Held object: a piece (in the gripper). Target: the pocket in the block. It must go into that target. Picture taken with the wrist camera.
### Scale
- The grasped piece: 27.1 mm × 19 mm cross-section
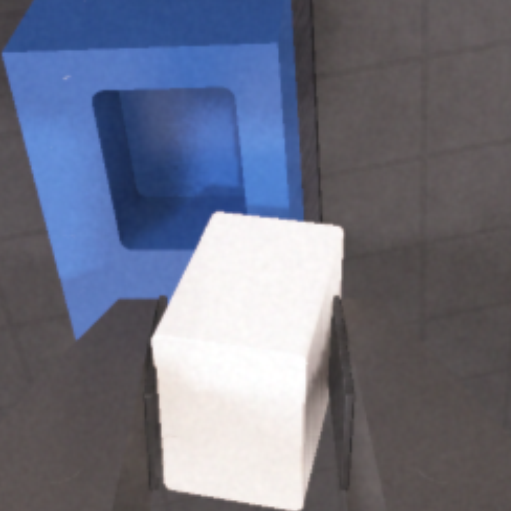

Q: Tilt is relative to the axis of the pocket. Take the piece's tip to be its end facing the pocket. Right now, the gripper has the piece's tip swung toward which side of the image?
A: Right
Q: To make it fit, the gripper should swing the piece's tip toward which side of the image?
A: Left
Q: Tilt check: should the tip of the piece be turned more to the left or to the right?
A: left
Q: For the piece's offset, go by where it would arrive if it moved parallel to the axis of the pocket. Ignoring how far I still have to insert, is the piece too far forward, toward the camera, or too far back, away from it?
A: It's too far back.
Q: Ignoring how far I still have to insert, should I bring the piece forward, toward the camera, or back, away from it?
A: I should bring it forward.
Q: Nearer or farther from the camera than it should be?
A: farther
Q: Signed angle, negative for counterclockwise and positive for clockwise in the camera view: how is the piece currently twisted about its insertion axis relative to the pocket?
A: 3.4°
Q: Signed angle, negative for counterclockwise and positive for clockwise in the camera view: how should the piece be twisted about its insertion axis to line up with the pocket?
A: -3.4°
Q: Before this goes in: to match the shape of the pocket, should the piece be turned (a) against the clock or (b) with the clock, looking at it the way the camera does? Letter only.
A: a
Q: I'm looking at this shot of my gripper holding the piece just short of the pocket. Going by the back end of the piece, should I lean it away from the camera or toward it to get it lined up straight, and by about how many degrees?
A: Away from the camera, 2.3°
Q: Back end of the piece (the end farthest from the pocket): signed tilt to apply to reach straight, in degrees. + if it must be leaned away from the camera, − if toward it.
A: 2.3°
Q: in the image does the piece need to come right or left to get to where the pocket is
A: left
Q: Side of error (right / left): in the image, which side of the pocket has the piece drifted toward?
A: Right
